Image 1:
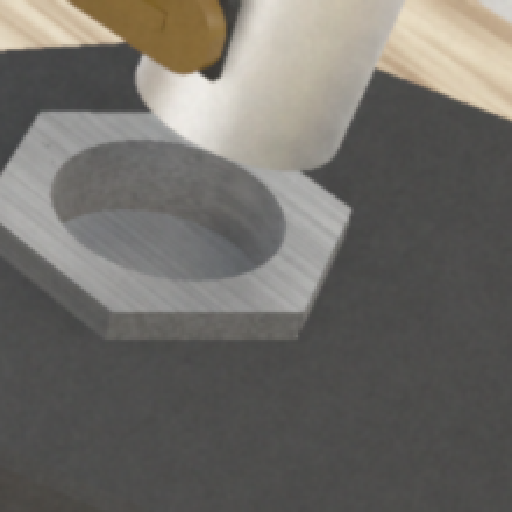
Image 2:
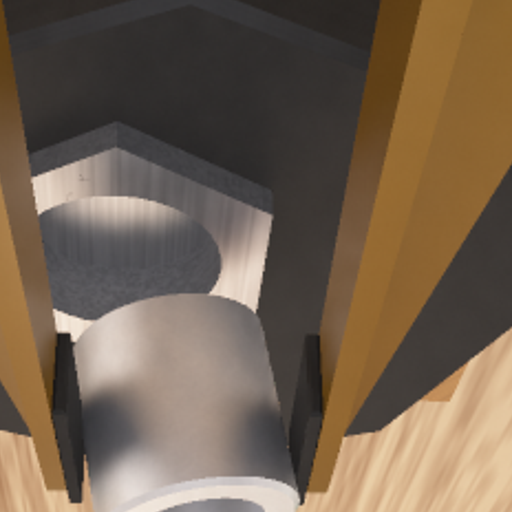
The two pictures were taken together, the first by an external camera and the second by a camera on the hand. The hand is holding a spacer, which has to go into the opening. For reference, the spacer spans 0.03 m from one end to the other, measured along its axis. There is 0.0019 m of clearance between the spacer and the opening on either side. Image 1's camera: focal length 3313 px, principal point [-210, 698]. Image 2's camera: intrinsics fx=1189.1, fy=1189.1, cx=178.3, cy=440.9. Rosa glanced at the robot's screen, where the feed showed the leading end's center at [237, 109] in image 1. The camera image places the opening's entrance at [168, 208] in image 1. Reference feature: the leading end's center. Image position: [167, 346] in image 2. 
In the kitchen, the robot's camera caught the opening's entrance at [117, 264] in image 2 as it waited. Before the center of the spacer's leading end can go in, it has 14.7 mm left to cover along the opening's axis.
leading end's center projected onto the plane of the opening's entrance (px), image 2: [169, 270]
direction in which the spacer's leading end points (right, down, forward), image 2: [-0.16, -0.90, 0.42]
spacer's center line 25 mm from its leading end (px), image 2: [193, 491]
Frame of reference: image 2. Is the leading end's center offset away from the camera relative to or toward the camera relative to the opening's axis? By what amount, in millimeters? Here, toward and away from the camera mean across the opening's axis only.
away, 1.0 mm
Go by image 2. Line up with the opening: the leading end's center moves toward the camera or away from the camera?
toward
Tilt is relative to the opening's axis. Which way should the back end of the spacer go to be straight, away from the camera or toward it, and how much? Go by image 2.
Toward the camera, 3 degrees.
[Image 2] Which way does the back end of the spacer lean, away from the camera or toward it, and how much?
Away from the camera, 3 degrees.
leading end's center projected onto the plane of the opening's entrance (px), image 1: [215, 195]
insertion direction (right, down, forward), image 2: [0.01, -0.88, 0.48]
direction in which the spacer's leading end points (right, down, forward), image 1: [-0.28, 0.74, 0.62]
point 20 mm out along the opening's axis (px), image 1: [196, 89]
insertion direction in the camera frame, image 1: [-0.12, 0.72, 0.69]
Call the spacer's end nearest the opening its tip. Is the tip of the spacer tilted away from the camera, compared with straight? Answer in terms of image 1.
No
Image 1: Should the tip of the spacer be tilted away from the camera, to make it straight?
Yes
